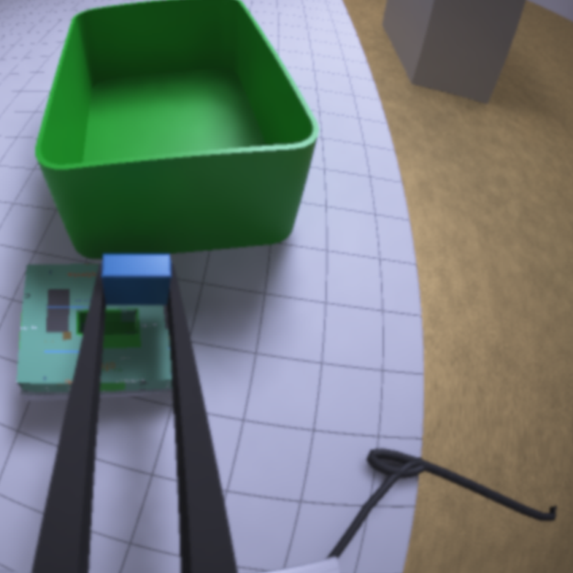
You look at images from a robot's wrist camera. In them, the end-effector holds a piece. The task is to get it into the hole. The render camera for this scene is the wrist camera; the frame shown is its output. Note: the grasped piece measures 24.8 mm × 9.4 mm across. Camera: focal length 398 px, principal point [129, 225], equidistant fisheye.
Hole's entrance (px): [107, 321]
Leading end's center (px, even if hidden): [136, 296]
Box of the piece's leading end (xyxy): [107, 287, 165, 305]
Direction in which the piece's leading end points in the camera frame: [0.01, 0.59, 0.81]
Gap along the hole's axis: 12 mm
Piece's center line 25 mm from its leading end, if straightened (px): [139, 263]
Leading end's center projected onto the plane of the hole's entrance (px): [135, 308]

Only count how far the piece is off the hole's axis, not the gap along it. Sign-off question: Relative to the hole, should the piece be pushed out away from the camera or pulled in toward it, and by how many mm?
In toward the camera, 7 mm

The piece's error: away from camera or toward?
Away from the camera.

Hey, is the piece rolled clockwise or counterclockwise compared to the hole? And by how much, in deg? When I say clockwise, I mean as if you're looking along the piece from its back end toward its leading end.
Clockwise, 4°
